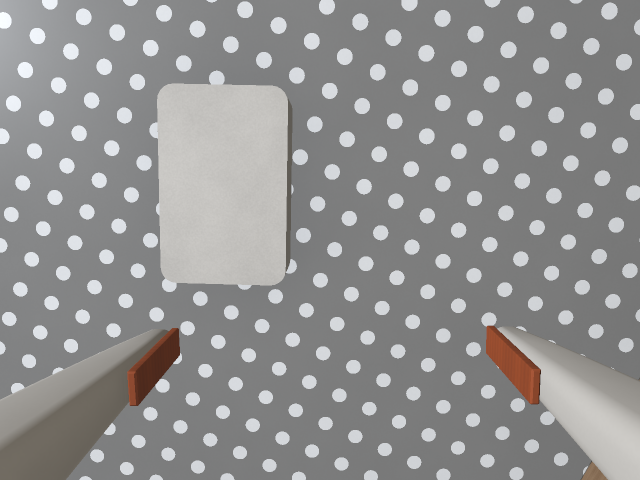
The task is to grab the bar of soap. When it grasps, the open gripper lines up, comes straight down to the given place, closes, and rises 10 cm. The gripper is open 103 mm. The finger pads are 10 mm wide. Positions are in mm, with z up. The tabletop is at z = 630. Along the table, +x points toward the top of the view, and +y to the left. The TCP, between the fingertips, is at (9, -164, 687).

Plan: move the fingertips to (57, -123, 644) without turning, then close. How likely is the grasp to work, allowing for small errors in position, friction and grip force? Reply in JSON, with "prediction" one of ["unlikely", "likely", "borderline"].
{"prediction": "likely"}
